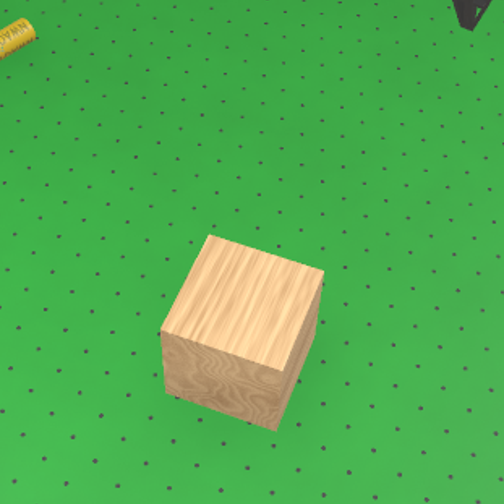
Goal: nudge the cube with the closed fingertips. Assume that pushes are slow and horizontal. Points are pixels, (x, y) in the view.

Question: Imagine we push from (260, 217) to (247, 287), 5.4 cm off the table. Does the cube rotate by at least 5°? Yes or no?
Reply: No

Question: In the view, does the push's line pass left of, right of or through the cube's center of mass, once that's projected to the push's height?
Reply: Through it

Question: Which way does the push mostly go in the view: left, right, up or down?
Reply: down
